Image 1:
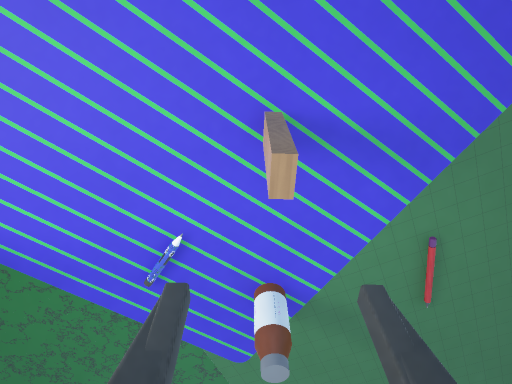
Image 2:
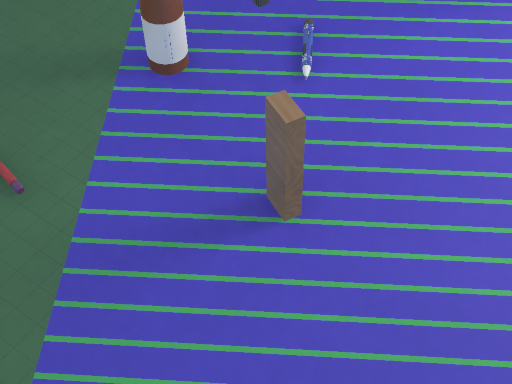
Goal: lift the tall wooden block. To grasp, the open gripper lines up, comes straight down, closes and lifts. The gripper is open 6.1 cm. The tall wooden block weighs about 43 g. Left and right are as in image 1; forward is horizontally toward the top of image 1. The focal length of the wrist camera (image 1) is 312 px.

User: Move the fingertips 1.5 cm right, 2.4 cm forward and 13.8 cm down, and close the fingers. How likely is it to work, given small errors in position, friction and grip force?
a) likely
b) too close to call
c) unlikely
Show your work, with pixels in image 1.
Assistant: Open fingertips: [240, 125] and [325, 127]
Their height above the table: 9.2 cm
Way in: clear.
Between the pads: nothing. They close 0.7 cm to the side of it.
Answer: c

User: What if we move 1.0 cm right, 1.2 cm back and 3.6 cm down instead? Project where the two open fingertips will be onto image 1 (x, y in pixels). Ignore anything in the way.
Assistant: [227, 254] and [353, 256]

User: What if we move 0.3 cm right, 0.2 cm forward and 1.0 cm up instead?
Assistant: [194, 310] and [378, 311]
